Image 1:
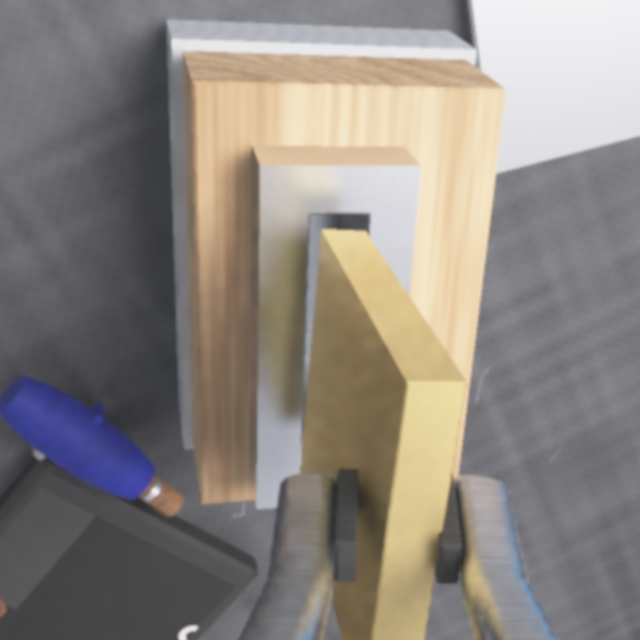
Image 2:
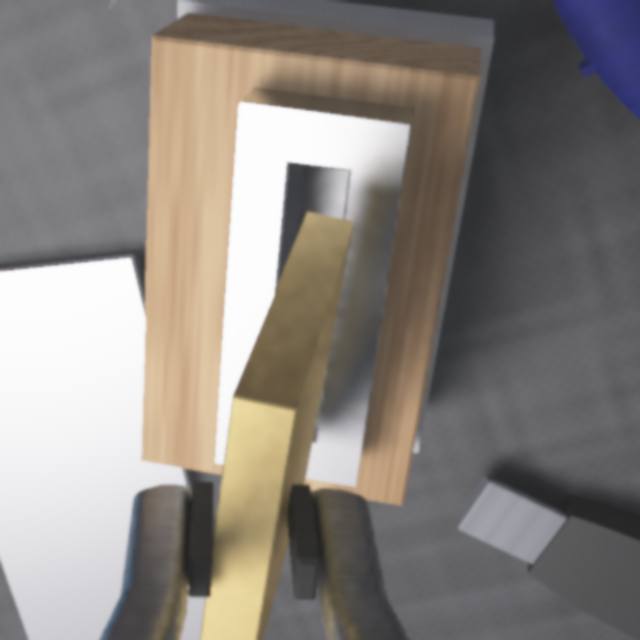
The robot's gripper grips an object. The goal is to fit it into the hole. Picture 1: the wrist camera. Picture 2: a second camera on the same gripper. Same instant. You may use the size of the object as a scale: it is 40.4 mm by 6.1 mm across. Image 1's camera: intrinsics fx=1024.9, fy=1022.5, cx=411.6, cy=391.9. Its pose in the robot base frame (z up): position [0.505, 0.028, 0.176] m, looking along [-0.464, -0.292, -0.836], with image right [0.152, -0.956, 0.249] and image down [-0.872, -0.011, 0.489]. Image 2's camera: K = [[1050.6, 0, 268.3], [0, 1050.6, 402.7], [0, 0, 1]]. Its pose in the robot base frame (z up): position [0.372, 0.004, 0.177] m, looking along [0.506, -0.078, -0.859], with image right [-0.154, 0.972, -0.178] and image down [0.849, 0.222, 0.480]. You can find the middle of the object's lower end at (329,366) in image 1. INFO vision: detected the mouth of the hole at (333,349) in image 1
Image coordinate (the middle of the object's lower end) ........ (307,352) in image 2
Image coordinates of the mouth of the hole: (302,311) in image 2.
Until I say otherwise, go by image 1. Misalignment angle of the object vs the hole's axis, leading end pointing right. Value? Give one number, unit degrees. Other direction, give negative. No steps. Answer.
-1
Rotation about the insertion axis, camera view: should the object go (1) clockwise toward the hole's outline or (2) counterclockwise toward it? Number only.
2
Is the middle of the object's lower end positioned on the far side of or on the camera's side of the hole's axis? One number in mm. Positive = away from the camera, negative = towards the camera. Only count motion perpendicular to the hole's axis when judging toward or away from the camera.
-2.6
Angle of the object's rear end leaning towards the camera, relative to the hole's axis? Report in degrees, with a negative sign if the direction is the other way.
2
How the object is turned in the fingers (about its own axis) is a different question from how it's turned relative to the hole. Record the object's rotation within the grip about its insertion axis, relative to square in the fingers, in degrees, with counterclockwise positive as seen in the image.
-4°
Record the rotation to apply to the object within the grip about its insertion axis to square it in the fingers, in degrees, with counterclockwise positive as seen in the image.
+4°
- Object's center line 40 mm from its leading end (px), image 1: (397,523)
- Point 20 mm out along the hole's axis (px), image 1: (360,417)
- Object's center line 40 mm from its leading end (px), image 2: (250,532)
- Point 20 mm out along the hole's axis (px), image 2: (278,374)
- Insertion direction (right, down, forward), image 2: [0.18, -0.48, 0.86]
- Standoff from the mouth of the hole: 8.7 mm
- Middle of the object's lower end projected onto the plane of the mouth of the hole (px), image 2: (316,325)
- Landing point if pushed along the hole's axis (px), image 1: (319,339)
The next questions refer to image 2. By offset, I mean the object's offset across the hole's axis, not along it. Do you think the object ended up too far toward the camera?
No
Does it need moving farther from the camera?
No.
